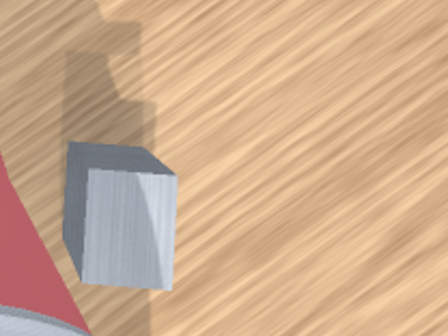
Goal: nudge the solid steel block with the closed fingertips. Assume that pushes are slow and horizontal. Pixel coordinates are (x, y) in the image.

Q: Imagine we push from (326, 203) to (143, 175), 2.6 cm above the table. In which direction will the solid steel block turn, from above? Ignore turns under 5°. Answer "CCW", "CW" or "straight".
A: CCW
